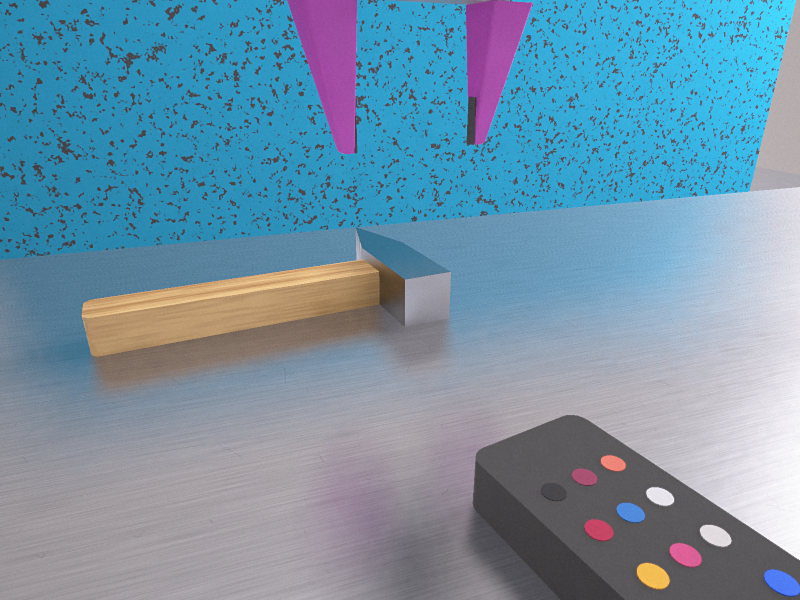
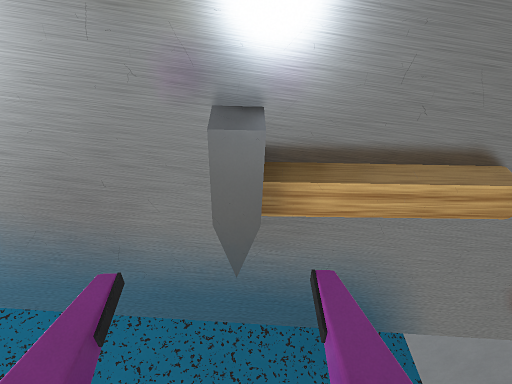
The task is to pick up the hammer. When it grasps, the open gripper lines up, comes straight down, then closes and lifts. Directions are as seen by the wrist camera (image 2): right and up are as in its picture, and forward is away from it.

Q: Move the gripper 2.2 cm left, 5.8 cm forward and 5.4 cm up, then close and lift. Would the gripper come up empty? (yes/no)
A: yes

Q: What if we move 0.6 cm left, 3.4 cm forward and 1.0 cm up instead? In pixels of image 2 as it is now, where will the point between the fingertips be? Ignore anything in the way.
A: (213, 235)

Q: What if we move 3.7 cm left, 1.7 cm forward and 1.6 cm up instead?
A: (133, 226)

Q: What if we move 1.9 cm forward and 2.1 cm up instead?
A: (222, 215)

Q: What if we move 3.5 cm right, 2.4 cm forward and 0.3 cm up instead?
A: (303, 254)

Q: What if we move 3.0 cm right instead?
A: (299, 275)

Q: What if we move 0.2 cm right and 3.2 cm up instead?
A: (224, 187)

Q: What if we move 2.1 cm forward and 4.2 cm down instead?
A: (222, 362)

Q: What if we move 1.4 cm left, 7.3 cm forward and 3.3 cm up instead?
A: (207, 187)
